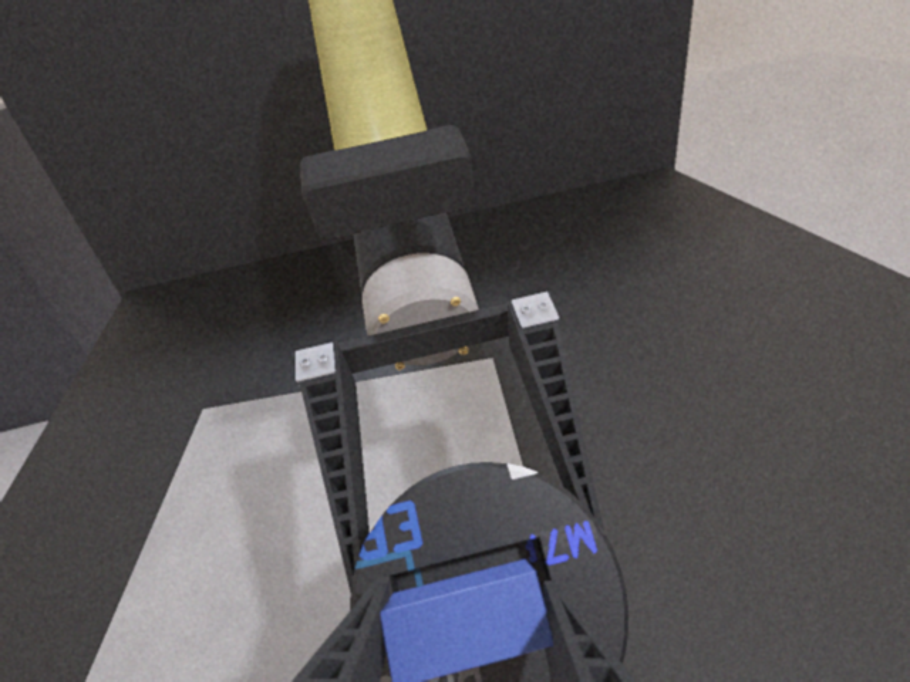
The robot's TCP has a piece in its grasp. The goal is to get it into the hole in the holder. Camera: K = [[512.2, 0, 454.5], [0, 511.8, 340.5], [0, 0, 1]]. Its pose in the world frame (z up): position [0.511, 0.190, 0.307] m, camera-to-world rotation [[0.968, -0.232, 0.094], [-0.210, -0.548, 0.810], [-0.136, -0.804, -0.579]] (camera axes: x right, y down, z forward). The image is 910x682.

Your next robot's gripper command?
It's lined up and straight, so slide it straight in.
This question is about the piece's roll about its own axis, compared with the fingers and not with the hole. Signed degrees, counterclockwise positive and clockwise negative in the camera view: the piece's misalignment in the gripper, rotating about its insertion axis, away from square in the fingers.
15°
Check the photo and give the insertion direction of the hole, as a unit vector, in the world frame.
[0.05, 0.61, -0.79]
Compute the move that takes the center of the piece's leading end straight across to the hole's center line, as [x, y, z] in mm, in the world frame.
[2.6, 0.1, 0.3]
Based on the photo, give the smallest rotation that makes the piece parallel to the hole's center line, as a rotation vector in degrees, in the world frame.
[0, 0, 0]
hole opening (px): (475, 599)
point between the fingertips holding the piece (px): (466, 610)
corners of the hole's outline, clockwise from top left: (389, 575), (539, 536), (563, 624), (406, 666)
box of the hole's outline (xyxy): [389, 536, 563, 666]
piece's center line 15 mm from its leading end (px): (466, 620)
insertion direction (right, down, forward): [0.02, 0.29, 0.96]
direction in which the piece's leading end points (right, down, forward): [0.02, 0.29, 0.96]
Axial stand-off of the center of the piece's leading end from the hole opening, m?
Unclear from nearly end-on: roughly 0.0000 to 0.0110 m. A side view would settle it.
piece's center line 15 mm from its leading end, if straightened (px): (466, 620)
